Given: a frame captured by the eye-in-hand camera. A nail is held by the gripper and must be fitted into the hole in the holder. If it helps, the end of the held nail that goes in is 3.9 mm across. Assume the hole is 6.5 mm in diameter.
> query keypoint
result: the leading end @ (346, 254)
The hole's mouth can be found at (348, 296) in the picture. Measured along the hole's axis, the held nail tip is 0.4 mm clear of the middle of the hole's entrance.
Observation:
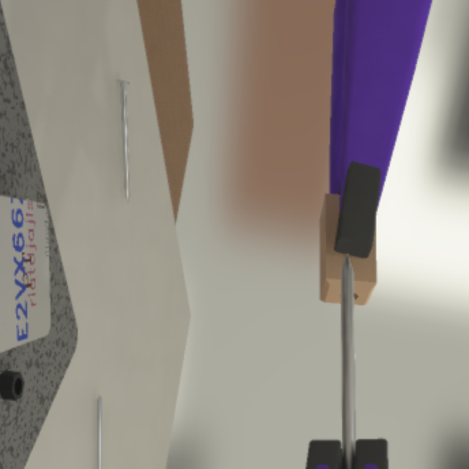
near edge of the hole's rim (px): (348, 292)
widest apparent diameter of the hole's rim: 19 px
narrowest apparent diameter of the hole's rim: 8 px
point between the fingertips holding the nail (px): (349, 454)
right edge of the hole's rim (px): (358, 296)
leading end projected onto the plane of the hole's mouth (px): (346, 252)
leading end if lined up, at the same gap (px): (349, 297)
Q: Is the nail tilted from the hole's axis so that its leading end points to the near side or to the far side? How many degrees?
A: 0°
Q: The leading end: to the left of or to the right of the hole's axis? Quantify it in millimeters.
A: 0 mm
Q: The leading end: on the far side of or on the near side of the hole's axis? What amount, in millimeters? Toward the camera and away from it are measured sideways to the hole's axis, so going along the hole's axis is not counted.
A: 30 mm to the near side
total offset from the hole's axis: 30 mm
